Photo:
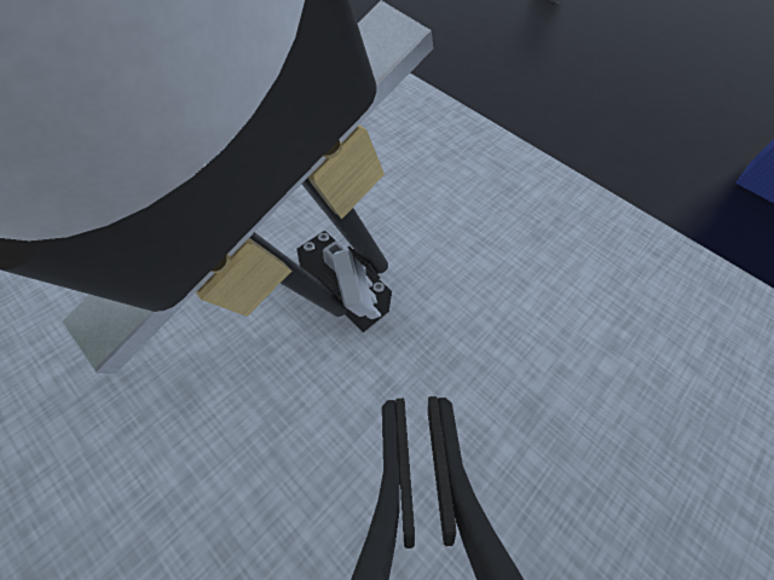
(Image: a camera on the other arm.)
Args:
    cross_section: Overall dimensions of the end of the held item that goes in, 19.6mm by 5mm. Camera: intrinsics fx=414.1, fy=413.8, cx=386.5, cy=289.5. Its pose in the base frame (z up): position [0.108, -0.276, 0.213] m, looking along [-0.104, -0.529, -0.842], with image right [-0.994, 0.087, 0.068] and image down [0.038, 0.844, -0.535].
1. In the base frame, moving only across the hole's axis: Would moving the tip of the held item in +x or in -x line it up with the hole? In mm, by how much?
+x, 12.3 mm
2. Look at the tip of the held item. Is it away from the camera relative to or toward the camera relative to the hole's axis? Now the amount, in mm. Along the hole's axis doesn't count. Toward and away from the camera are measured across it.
toward, 29.7 mm
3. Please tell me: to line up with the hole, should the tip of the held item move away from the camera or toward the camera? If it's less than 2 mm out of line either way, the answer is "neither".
away
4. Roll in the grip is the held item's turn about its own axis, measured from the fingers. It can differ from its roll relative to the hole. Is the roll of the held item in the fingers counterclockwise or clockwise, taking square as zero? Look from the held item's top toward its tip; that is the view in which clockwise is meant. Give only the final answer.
clockwise
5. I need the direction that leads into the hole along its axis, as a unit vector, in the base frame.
[0.00, 0.00, -1.00]
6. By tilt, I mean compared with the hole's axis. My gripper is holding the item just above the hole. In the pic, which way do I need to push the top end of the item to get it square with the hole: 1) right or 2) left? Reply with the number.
1
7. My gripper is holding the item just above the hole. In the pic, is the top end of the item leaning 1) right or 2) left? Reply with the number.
2
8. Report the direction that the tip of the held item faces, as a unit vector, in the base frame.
[-0.29, -0.27, -0.92]
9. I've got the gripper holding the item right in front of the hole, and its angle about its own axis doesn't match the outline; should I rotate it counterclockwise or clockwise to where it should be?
Rotate it 31° counterclockwise.
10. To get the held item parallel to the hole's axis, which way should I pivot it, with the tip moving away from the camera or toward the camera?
toward
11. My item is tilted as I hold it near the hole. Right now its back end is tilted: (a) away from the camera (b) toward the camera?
b
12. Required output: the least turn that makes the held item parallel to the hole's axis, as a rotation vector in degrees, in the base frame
[16, -17, 0]
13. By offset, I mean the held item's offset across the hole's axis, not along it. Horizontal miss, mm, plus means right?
14.1 mm
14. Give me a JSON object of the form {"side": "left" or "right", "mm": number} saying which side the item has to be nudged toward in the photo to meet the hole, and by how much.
{"side": "left", "mm": 14.1}
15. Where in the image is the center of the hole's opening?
(344, 257)
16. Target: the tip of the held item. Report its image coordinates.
(371, 300)
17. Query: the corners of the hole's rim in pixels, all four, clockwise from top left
(327, 249), (335, 243), (361, 266), (353, 272)
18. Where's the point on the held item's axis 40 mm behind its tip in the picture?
(347, 277)
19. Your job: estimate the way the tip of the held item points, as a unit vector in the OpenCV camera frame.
[0.20, 0.25, 0.95]
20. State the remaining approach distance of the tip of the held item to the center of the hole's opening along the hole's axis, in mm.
5.7 mm
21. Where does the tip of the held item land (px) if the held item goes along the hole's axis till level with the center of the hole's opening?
(371, 306)
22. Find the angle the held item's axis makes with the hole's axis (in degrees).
23°
